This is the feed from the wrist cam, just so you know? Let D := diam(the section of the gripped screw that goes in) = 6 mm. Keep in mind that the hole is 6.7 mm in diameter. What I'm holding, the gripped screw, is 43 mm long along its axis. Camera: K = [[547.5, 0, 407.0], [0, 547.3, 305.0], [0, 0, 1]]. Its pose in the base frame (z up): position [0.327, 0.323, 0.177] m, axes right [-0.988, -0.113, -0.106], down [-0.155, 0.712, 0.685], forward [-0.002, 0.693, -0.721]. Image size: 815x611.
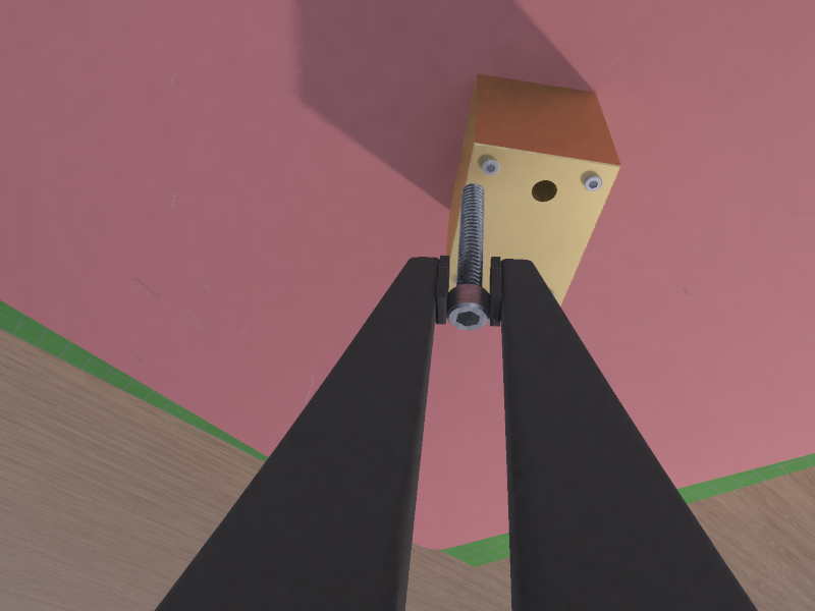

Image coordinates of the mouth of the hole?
(544, 191)

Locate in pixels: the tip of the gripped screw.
(473, 191)

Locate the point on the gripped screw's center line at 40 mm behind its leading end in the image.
(468, 309)

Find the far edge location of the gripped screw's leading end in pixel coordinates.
(474, 200)

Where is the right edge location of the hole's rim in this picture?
(557, 190)

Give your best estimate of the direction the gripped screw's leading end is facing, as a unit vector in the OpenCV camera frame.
[0.10, -0.77, 0.64]

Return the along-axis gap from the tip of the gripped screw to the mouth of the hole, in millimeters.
5 mm

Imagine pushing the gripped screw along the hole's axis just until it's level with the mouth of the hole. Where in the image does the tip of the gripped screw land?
(473, 181)

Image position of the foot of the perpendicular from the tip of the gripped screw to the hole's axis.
(545, 201)

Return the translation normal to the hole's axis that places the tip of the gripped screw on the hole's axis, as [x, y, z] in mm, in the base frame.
[-19.1, -0.5, 0.0]

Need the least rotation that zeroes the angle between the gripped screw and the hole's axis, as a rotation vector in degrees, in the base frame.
[7, 1, 0]

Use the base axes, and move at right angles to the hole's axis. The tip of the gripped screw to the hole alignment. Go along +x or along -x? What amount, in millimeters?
-x, 19 mm

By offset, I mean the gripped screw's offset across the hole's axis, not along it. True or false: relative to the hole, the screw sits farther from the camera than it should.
False

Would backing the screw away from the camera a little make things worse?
No

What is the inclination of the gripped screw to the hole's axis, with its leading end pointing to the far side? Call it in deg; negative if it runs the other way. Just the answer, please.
-7

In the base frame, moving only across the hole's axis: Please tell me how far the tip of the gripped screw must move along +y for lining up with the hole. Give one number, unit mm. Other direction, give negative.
0

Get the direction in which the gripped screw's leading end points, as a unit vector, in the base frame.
[0.02, -0.12, -0.99]

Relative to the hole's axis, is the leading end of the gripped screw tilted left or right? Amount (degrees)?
Right, 1°

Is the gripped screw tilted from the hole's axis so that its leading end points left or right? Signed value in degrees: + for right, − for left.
1
